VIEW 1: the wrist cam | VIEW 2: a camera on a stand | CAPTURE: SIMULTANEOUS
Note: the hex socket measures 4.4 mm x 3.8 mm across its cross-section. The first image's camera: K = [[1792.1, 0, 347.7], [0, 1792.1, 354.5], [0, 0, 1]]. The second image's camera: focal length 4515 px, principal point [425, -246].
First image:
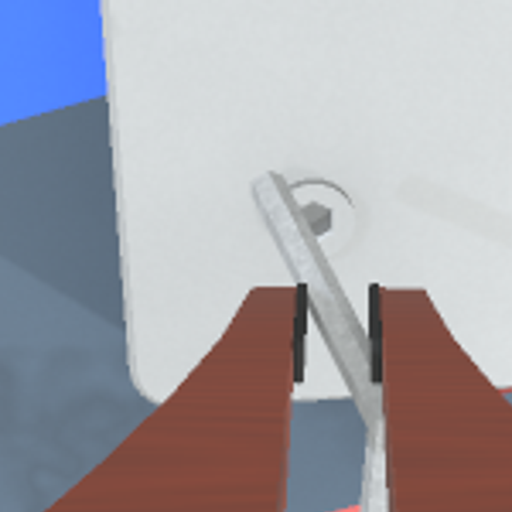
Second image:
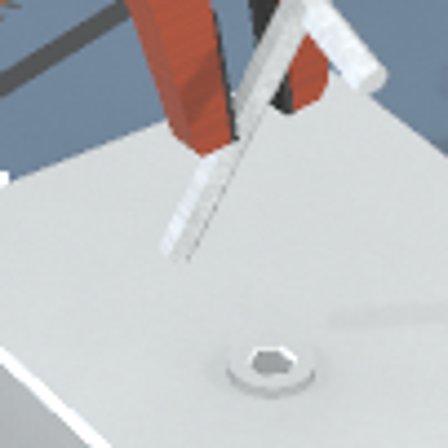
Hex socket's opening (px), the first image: [313, 222]
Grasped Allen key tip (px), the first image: [266, 184]
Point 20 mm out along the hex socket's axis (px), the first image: [332, 306]
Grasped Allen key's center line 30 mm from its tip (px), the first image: [369, 384]
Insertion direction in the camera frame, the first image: [-0.11, -0.48, 0.87]
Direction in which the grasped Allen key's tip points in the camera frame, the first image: [-0.34, -0.66, 0.67]
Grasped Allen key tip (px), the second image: [175, 251]
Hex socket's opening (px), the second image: [271, 360]
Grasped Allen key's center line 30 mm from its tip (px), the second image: [283, 36]
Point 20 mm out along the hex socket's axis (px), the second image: [276, 202]
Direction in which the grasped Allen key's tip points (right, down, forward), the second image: [-0.38, 0.76, 0.52]
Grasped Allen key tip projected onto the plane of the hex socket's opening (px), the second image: [173, 333]
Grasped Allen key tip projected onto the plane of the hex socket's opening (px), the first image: [259, 144]

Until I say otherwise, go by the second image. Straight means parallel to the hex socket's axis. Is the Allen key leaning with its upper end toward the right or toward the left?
Its upper end is leaning toward the right.

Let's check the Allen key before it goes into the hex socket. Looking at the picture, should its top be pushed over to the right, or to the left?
Left

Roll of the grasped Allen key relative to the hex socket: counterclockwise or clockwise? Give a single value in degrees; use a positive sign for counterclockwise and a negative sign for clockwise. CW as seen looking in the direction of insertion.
-1

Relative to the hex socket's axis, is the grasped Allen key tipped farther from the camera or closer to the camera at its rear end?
Closer

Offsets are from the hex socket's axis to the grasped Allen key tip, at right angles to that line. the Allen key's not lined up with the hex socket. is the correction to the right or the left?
to the right

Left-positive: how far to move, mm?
-10.0 mm

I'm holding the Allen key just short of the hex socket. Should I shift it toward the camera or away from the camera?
I should shift it toward the camera.

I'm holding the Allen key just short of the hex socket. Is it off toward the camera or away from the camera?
It's off away from the camera.

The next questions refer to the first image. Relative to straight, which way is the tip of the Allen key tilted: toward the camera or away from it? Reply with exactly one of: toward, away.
toward

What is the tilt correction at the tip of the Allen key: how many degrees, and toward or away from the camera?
17° away from the camera

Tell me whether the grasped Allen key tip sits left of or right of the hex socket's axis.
Left

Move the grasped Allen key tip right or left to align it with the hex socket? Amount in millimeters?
Right, 4.0 mm
